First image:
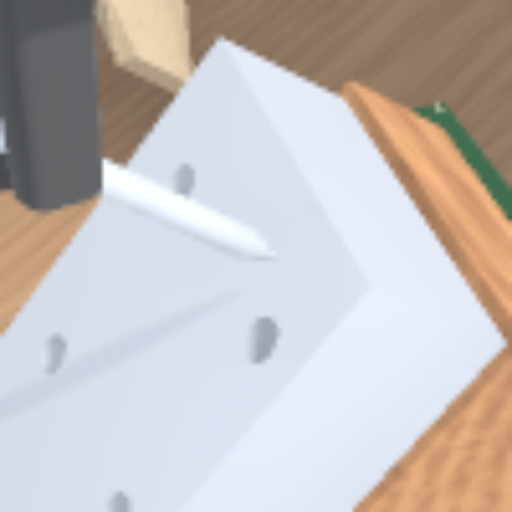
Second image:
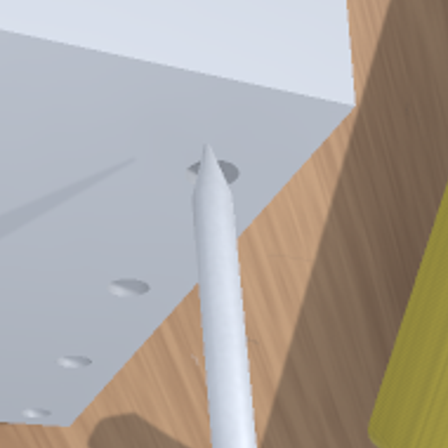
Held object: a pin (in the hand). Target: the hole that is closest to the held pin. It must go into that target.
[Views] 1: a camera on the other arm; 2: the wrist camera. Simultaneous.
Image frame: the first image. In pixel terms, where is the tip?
[278, 258]
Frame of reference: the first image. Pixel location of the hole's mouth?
[261, 339]
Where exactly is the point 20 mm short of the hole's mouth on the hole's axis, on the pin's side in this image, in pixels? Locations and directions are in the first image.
[136, 294]
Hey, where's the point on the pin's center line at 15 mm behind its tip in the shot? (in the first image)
[190, 218]
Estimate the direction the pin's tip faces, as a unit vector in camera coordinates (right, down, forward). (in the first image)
[0.73, 0.24, 0.64]
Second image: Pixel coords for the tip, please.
[207, 145]
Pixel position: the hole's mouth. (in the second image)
[212, 174]
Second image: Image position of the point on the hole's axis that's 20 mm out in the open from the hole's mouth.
[218, 343]
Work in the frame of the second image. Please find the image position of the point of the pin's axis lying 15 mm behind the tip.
[219, 281]
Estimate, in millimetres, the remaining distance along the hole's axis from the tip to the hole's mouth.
2.6 mm
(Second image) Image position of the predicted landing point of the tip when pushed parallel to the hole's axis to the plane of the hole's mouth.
[206, 122]
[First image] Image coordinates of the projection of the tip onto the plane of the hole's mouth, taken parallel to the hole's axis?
[293, 265]
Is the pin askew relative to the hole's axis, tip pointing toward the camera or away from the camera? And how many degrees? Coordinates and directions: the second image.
away, 2 degrees
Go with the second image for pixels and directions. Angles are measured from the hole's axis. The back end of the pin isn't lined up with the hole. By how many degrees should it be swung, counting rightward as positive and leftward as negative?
-3°
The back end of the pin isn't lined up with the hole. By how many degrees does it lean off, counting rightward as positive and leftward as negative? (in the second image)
+3°
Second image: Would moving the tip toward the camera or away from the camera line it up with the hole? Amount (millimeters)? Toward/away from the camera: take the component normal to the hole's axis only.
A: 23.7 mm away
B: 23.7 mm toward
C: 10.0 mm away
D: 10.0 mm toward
C
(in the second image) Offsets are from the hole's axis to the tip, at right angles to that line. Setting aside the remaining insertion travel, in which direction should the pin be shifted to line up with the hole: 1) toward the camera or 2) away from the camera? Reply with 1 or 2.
2
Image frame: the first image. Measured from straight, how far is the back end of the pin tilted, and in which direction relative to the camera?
3°, toward the camera
